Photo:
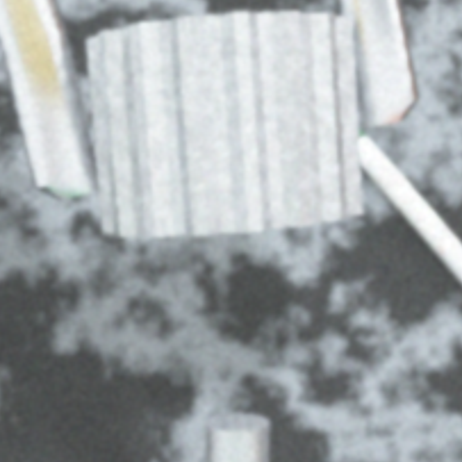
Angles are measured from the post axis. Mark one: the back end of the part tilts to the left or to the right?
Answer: left
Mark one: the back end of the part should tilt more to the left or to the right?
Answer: right
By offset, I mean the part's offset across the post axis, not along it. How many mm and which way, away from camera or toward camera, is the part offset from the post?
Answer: 2.4 mm away from the camera.
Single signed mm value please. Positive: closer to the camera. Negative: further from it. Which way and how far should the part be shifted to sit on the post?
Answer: 2.4
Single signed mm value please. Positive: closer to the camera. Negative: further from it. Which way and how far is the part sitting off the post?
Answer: -2.4
